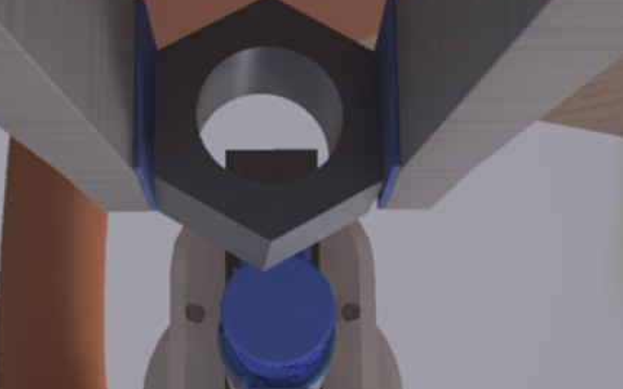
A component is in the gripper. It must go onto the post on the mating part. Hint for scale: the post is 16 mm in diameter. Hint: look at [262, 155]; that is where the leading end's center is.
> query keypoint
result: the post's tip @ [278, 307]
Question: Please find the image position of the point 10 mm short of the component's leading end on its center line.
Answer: [267, 125]
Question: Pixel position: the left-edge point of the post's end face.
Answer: [224, 307]
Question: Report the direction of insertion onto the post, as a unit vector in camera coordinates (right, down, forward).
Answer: [0.01, 0.21, 0.98]
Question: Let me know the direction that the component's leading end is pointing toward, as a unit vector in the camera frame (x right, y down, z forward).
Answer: [-0.06, 0.25, 0.97]
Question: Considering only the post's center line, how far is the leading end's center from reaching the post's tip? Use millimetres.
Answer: Can't tell exactly when looking along the axis: probably 8 to 23 mm. A look from the side would settle it.
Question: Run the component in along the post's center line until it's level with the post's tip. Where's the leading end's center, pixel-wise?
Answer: [263, 189]
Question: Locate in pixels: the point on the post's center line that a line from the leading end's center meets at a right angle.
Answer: [279, 286]
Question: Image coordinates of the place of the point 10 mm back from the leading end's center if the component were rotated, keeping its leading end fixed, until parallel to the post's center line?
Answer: [262, 129]
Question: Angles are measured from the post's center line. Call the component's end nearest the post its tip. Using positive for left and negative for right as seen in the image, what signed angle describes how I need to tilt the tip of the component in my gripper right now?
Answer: -4°
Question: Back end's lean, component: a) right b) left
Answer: a
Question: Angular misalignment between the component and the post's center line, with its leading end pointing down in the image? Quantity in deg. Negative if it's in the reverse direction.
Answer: 3
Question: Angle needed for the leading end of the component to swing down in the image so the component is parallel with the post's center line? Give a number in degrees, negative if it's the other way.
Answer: -3
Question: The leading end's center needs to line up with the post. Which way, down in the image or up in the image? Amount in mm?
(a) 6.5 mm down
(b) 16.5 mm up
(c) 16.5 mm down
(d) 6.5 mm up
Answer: c
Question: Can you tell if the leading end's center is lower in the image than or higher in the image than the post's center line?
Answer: higher
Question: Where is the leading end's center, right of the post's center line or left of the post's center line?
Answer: left
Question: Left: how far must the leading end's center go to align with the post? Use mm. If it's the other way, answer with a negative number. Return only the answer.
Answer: -2.0
